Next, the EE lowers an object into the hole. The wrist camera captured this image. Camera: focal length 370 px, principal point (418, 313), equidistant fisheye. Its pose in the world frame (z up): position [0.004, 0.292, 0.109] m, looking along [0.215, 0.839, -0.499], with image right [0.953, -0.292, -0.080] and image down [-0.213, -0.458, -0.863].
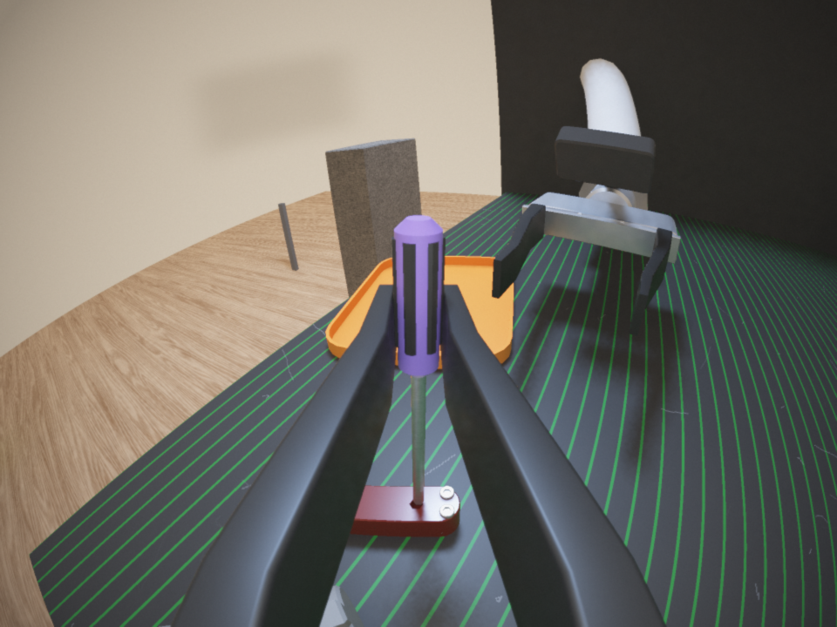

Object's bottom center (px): (418, 501)
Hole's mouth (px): (416, 504)
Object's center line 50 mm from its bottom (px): (418, 418)
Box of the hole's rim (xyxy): [410, 499, 422, 508]
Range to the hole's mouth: 16.3 cm
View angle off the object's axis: 34°
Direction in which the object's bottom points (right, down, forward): [0.00, 0.89, 0.46]
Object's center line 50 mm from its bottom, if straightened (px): (406, 423)
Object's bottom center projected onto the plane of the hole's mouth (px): (418, 501)
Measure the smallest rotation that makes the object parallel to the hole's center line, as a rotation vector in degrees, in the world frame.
[1, -5, 0]
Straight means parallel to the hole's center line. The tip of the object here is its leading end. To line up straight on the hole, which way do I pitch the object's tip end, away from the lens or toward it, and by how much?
Away from the lens, 2°
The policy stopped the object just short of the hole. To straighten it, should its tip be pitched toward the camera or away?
Its tip should be pitched away from the camera.
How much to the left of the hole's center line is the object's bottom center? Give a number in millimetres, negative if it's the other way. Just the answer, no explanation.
-1.2
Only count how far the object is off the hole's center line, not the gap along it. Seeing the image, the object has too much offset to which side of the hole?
The right
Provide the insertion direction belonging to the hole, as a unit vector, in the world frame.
[0.00, 0.00, -1.00]
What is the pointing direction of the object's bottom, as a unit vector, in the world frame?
[-0.09, -0.02, -1.00]
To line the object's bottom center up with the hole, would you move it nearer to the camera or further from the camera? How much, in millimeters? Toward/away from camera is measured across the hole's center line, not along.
Nearer, 1.2 mm
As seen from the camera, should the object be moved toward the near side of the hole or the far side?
near
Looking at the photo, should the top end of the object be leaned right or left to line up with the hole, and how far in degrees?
Left, 5°
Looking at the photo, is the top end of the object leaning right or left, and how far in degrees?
Right, 5°
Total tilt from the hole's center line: 5°
